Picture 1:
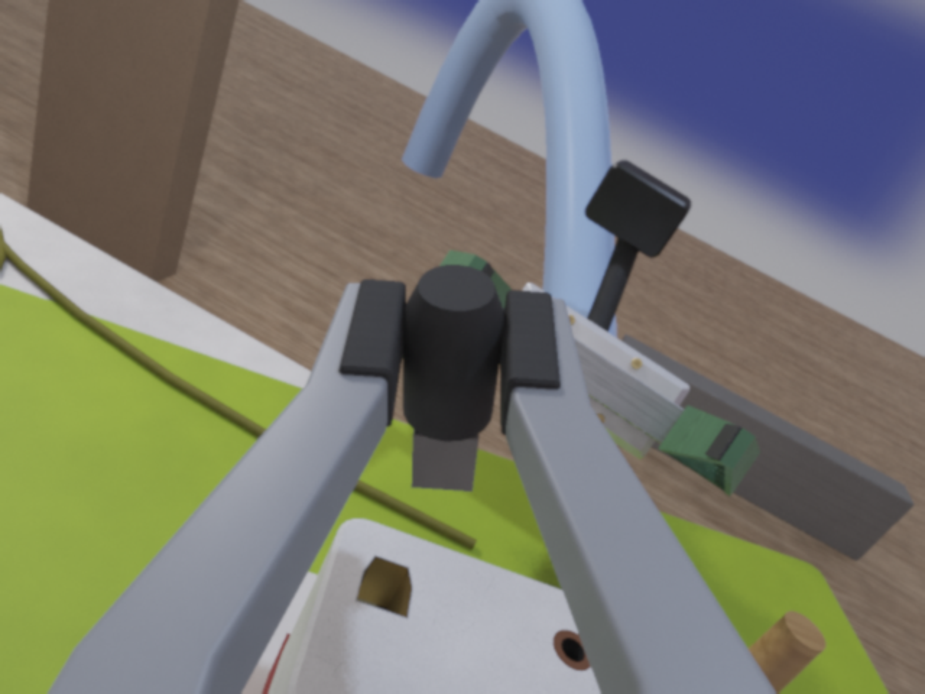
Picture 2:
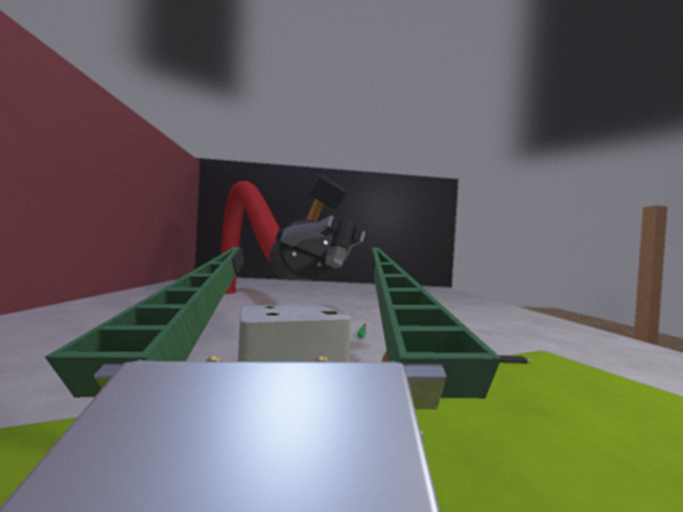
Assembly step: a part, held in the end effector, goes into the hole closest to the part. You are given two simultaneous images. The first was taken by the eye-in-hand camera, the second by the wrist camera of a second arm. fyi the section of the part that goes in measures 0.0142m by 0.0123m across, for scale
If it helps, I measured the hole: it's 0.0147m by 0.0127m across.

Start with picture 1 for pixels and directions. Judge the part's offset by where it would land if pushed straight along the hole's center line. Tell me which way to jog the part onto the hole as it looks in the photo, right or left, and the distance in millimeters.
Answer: Right, 2 millimeters
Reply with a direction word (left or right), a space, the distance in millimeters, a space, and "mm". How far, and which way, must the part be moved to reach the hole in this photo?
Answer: right 2 mm
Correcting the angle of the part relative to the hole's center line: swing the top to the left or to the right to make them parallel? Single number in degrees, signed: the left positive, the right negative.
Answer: -15
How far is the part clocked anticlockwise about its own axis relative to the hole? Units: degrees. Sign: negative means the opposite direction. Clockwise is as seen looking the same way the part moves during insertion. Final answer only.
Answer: 5
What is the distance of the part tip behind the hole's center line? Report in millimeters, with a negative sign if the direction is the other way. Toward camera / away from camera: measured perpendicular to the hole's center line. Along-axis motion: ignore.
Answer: -4
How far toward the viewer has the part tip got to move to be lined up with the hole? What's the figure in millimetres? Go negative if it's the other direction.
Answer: -4
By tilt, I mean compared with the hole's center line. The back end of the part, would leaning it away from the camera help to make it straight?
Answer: Yes
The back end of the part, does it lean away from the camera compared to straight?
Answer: No
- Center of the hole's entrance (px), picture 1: (387, 584)
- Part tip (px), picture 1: (443, 462)
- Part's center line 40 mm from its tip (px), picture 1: (454, 314)
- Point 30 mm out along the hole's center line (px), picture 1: (432, 499)
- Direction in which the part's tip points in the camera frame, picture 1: [-0.07, 0.74, 0.67]
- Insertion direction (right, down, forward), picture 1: [-0.39, 0.79, 0.46]
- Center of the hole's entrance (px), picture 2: (330, 312)
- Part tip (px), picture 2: (334, 265)
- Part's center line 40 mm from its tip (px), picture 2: (345, 226)
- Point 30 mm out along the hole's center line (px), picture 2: (331, 279)
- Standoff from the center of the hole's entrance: 43 mm
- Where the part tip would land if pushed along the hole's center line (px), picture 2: (331, 312)
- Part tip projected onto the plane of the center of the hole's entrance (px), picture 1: (375, 591)
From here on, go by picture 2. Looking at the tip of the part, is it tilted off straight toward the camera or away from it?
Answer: Toward
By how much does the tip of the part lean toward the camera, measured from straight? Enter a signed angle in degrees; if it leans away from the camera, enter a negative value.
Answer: 18°
